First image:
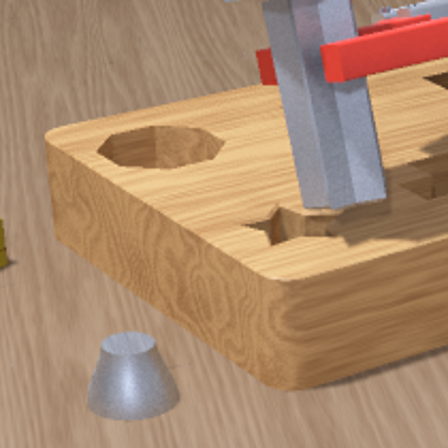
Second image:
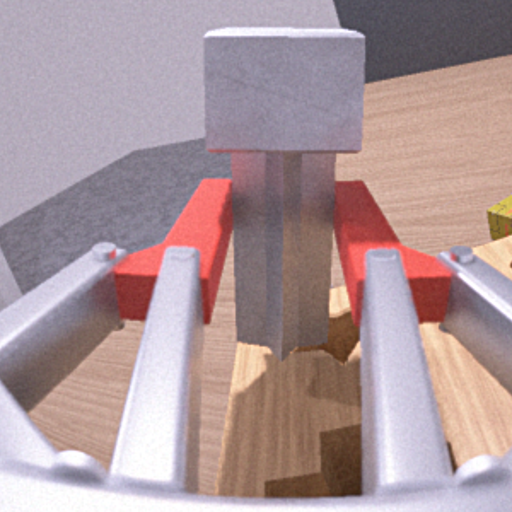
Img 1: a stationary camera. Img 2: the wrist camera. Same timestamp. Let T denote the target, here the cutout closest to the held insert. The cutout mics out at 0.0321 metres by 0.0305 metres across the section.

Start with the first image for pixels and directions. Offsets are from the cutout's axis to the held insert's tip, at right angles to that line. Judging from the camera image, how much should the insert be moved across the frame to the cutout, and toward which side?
17.1 mm toward the left
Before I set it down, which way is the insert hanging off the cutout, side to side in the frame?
Right
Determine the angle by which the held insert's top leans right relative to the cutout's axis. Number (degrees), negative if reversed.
-10
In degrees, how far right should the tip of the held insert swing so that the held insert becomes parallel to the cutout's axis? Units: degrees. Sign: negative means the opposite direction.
-10
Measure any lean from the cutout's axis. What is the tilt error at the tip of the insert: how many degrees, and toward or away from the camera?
14° toward the camera
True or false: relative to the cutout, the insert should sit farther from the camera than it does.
True
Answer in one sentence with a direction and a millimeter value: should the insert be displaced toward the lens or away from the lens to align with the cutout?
It should be displaced 8.1 mm away from the lens.
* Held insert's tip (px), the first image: (350, 203)
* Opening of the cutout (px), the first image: (293, 223)
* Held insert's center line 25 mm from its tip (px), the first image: (333, 119)
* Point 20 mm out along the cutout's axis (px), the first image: (290, 160)
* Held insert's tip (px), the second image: (282, 337)
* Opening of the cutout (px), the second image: (338, 330)
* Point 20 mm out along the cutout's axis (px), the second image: (323, 279)
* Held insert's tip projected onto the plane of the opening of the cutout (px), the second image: (290, 360)
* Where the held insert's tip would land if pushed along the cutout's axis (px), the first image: (351, 232)
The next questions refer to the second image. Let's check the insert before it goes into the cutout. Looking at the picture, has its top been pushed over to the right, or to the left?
Right
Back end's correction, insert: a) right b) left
b
